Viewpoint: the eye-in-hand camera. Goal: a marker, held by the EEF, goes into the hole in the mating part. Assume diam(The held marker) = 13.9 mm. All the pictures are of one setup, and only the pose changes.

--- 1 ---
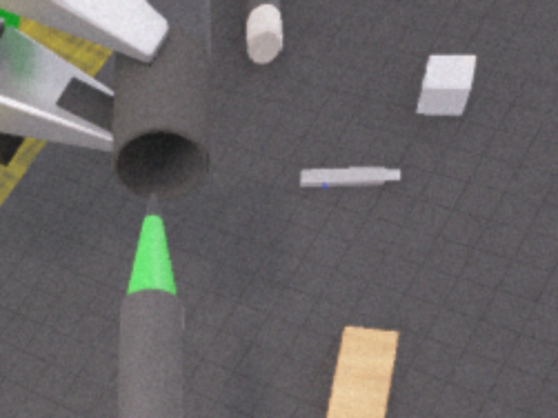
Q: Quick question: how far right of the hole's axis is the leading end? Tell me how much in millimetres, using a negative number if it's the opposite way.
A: -2

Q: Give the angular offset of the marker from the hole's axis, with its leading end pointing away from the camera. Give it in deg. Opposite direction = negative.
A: 5
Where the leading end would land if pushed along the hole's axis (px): (154, 158)

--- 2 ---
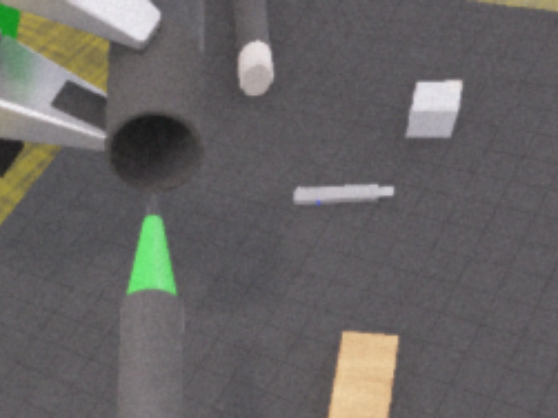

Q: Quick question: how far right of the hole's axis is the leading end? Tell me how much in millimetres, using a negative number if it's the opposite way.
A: 0

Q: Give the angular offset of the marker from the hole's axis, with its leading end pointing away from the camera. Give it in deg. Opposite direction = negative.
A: 0
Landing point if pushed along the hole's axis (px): (154, 155)

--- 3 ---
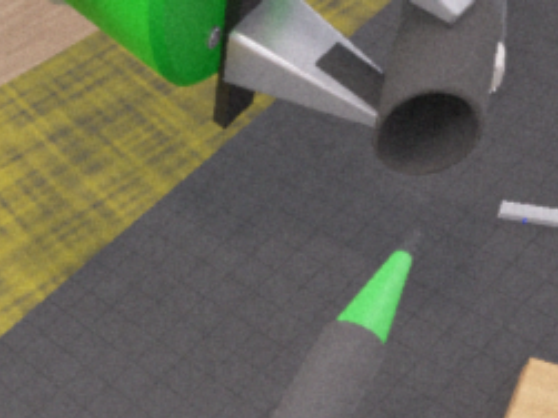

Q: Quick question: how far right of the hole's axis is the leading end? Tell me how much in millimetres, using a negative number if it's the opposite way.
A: 2
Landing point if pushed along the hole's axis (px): (439, 118)

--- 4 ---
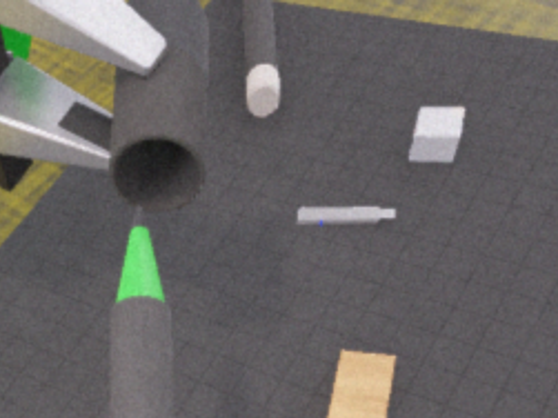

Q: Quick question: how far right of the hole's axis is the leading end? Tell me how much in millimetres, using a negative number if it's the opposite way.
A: -4

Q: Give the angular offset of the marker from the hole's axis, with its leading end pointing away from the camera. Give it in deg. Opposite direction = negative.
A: 1
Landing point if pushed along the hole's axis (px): (141, 176)

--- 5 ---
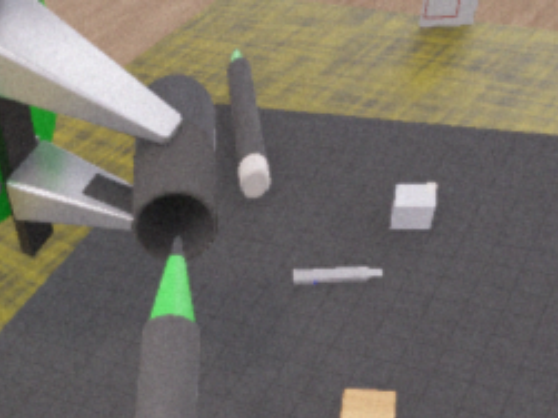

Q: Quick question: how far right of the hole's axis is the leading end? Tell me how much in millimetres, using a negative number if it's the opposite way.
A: 1

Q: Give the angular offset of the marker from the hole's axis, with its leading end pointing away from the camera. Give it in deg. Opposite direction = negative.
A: -1
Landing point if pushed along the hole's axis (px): (177, 211)

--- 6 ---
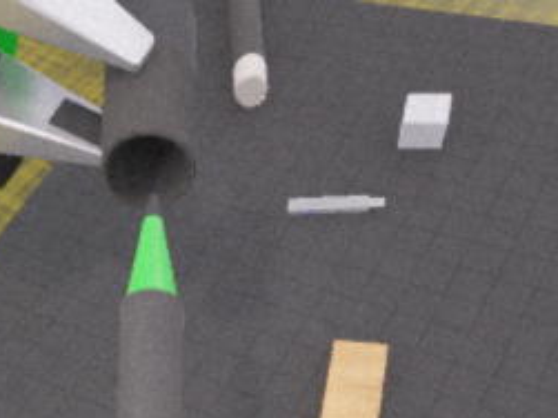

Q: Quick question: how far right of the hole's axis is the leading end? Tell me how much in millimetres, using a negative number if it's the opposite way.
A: 1

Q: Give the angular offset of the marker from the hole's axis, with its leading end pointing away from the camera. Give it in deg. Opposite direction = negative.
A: 0
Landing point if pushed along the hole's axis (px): (154, 156)

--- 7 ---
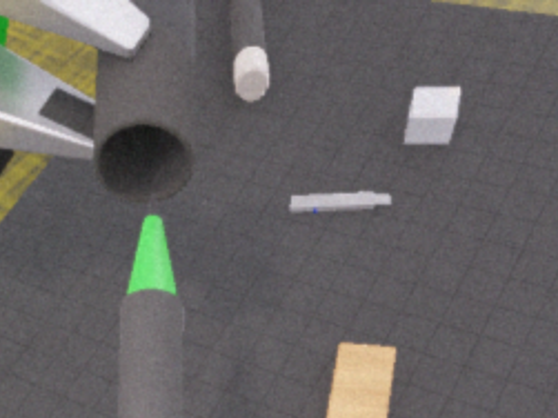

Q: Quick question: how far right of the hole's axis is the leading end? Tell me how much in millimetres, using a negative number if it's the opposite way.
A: 2

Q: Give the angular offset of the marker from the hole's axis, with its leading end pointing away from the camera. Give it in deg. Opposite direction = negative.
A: 0
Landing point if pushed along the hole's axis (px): (153, 175)

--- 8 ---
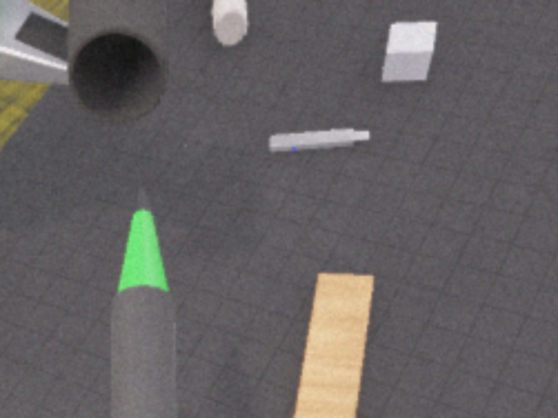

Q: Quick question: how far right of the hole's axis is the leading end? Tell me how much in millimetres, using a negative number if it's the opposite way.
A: 6

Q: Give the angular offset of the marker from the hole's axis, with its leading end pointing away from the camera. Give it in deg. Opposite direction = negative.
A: 0
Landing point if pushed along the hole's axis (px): (142, 90)
